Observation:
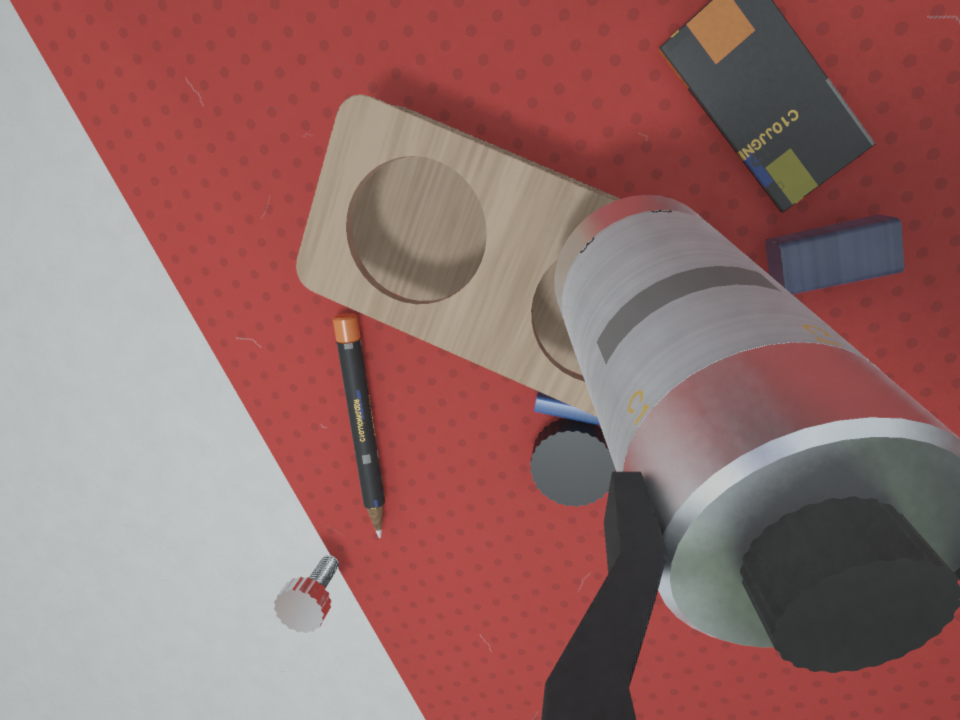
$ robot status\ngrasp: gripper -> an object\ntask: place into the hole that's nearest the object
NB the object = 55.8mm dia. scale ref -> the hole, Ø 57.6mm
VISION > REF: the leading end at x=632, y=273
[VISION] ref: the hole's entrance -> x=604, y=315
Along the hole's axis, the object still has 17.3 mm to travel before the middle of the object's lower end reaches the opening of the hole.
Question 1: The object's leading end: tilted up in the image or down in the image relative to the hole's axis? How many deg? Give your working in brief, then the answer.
Leading end at x=632, y=273
50 mm back along its center line: x=680, y=344
If it were straight, that would be at x=645, y=304
The difference has a component of 40.0 px down in the image
At about 3.57 px/mm, that's 40.0 / 3.57 = 11.2 mm
Its rear end leans asin(11.2 / 50) = 13° that way, so its leading end points up in the image
Answer: up, 13°
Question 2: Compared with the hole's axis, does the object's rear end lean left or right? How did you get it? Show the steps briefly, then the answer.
Leading end at x=632, y=273
50 mm back along its center line: x=680, y=344
If it were straight, that would be at x=645, y=304
The difference has a component of 39.8 px right
At about 3.81 px/mm, that's 39.8 / 3.81 = 10.4 mm
Its rear end leans asin(10.4 / 50) = 12° that way, so its leading end points left
Answer: right
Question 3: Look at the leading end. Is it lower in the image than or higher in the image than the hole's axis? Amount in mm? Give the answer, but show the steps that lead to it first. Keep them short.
Leading end at x=632, y=273, hole at x=604, y=315
Gap along the axis ≈ 17.3 mm
Pushed straight in, it lands at x=629, y=265
Its miss has a component of 51.0 px up in the image
Scale that way ≈ 2.58 px/mm
Offset = 51.0 / 2.58 = 19.8 mm
Answer: higher, 19.8 mm
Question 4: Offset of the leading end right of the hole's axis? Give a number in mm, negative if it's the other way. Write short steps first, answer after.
Leading end at x=632, y=273, hole at x=604, y=315
Gap along the axis ≈ 17.3 mm
Pushed straight in, it lands at x=629, y=265
Its miss has a component of 21.1 px right
Scale that way ≈ 2.67 px/mm
Offset = 21.1 / 2.67 = 7.9 mm
Answer: +7.9
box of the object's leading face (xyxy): [559, 199, 706, 337]
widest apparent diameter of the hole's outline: 151 px
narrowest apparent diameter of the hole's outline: 143 px
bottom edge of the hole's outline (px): x=600, y=384
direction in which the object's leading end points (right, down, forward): [-0.04, -0.52, 0.85]
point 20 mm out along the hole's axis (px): x=606, y=328
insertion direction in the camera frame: [0.18, -0.31, 0.93]
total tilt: 18°
